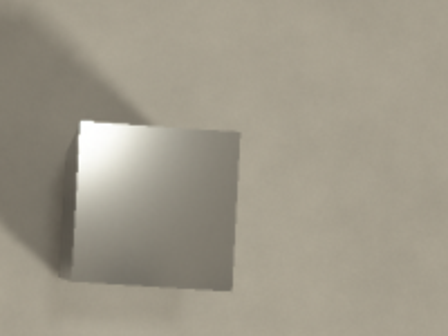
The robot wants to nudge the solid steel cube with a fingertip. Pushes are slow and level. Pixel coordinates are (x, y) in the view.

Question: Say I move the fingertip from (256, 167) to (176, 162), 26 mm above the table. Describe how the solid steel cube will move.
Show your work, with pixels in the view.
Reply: In the view, it goes mostly left.
The center of mass is at (138, 213).
The push's line passes above the center of mass.
Pushing left, above the center of mass, turns it counterclockwise.
Answer: It slides, and turns counterclockwise by about 15° (seen from above).
